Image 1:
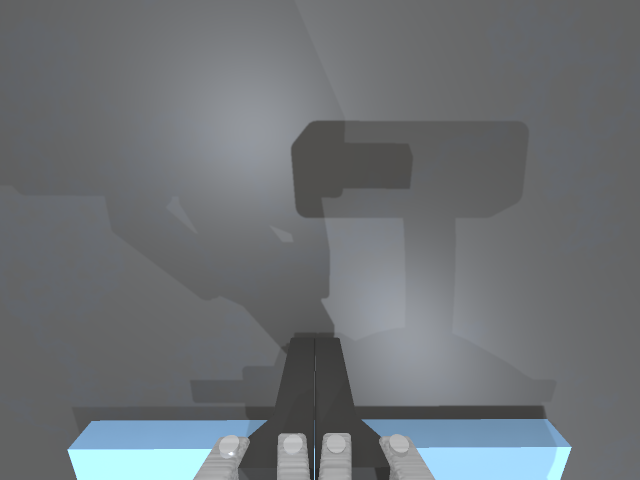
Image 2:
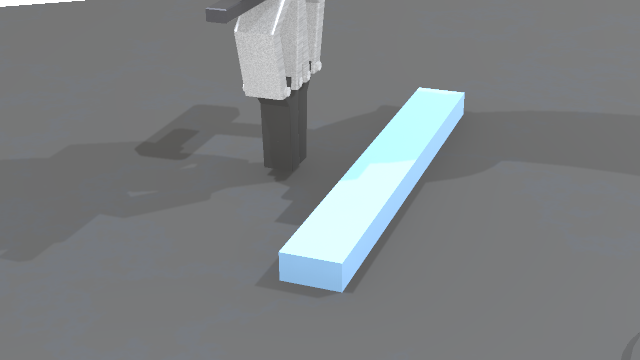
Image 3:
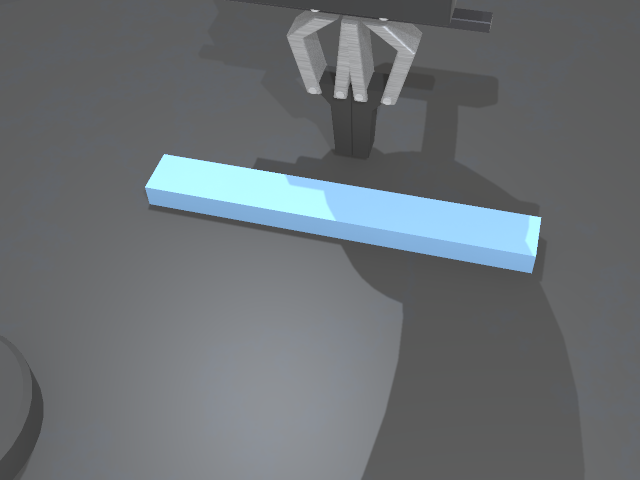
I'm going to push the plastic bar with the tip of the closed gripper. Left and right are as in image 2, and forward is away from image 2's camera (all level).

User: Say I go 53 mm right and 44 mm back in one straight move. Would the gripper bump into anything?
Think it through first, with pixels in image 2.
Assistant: Path of the gripper's tip: (285, 161) to (397, 198)
Height above the table: 5 mm to 5 mm
After 34 mm, a finger hits the plastic bar at (353, 181).
Answer: Yes
